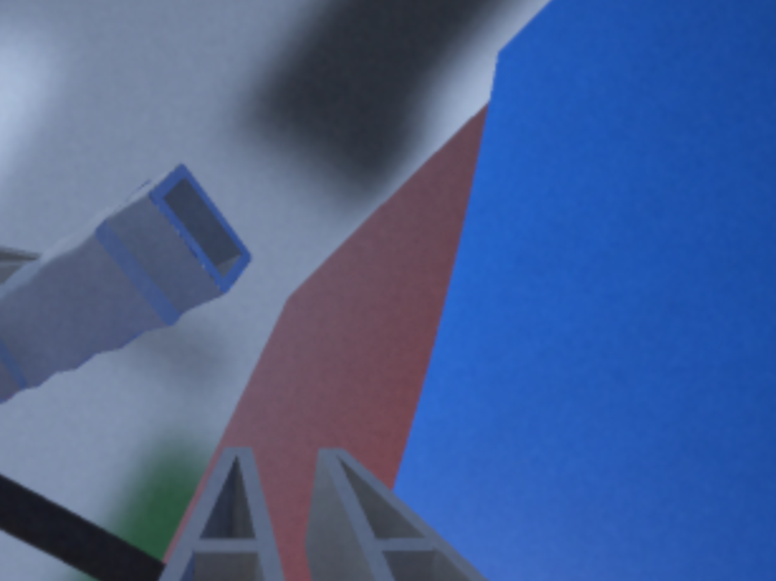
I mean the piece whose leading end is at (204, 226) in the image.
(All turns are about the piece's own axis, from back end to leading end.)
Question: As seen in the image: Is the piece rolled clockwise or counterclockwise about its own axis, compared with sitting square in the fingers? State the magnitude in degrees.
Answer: 6.2 deg clockwise
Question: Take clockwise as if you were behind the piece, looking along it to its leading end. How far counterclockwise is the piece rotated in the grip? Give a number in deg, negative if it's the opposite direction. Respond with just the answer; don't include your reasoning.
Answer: 6.2
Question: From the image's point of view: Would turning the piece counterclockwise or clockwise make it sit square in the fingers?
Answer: counterclockwise
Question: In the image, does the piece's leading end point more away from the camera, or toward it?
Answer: toward
